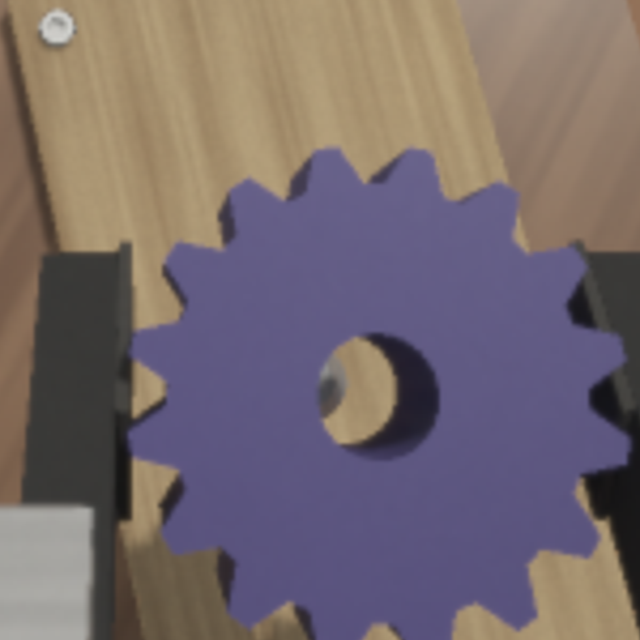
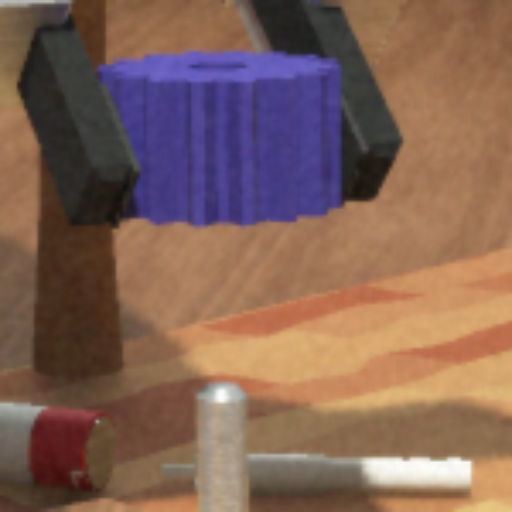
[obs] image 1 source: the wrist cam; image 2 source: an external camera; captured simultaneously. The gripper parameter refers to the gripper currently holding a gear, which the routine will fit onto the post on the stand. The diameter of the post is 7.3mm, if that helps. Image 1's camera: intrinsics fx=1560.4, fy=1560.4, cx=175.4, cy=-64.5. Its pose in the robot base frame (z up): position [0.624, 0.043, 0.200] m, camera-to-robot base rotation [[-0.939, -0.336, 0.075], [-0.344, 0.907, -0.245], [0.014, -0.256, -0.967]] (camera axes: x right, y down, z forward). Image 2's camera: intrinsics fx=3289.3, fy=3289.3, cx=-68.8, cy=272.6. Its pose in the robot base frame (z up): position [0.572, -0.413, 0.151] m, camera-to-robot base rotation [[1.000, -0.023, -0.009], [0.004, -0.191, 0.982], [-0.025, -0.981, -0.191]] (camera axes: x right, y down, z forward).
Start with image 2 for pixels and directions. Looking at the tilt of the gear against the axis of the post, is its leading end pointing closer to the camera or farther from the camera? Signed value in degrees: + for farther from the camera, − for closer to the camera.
0
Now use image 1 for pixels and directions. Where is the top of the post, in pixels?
(310, 382)
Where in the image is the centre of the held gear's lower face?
(343, 388)
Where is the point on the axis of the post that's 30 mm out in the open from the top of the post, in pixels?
(348, 390)
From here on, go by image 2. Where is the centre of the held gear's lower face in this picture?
(220, 205)
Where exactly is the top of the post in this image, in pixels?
(221, 386)
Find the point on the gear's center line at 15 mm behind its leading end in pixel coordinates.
(219, 99)
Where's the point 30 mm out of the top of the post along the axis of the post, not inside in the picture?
(220, 177)
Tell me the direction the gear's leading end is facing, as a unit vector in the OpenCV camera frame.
[0.03, 0.98, 0.19]
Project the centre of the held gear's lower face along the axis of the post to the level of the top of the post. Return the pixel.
(221, 386)
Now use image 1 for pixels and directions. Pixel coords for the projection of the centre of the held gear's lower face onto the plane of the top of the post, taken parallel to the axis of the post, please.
(311, 382)
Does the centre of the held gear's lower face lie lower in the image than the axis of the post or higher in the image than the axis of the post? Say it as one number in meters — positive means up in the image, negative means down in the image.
0.0000
